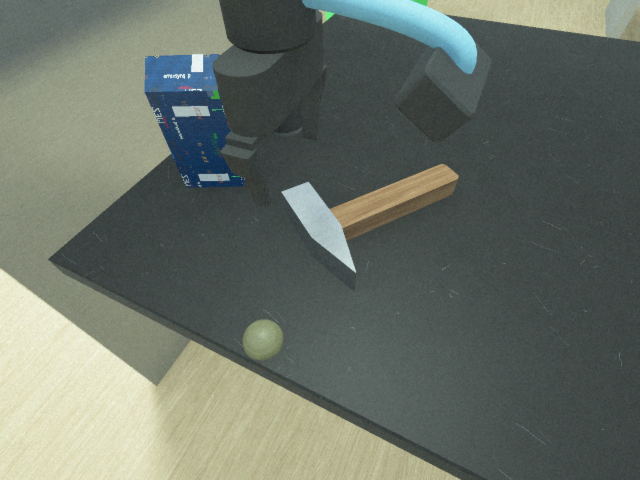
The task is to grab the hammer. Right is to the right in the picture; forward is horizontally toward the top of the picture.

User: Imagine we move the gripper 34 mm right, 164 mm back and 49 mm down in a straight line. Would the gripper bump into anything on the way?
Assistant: No.
